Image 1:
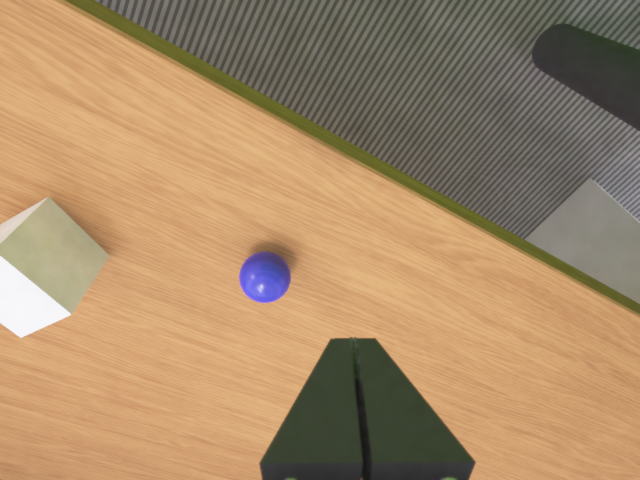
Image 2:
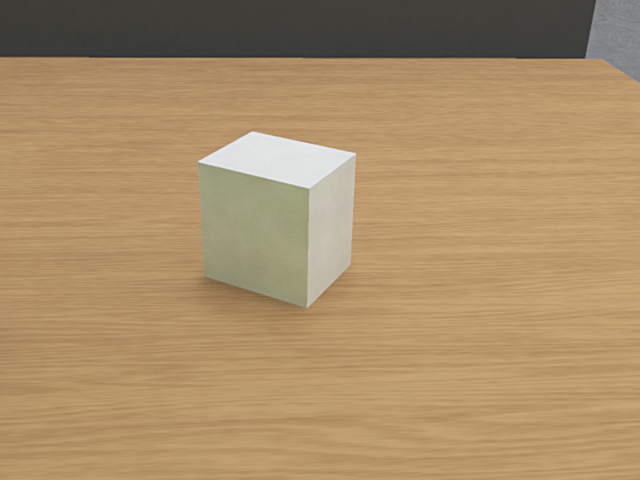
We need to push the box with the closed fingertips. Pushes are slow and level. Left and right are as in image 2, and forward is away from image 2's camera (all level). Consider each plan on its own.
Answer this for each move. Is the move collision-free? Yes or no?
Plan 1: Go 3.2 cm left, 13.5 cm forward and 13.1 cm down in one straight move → Yes
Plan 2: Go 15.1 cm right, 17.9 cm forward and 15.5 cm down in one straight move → No
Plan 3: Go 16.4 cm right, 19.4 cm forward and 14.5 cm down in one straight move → No
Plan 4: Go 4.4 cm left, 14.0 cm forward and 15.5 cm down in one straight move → Yes
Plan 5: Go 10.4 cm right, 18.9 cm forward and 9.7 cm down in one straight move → Yes
